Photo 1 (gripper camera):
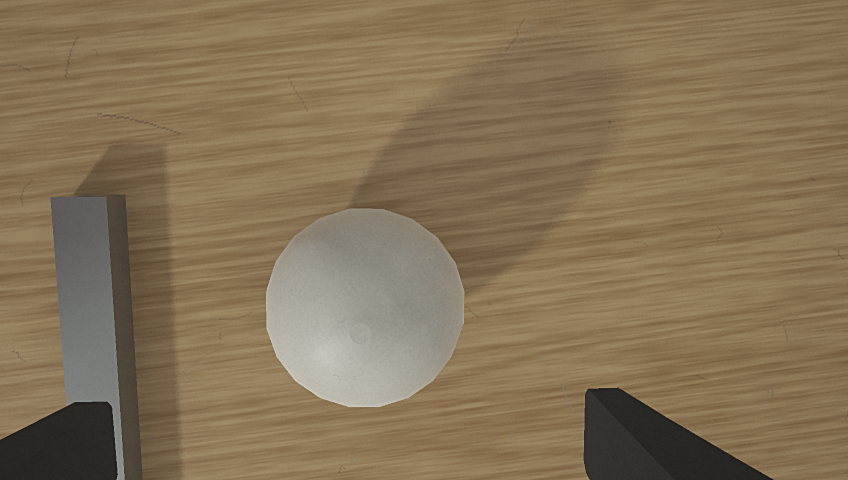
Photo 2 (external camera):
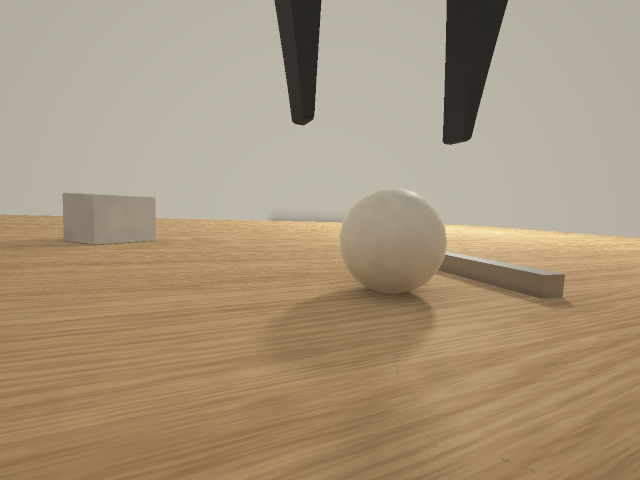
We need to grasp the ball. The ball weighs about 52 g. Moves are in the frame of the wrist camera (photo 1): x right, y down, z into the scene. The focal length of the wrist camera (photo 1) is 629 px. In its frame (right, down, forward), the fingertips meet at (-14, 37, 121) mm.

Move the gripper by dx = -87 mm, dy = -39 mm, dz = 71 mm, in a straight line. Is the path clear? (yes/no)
no

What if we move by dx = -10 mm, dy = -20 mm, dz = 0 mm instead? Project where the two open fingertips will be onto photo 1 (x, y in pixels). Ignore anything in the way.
(61, 336) and (532, 325)
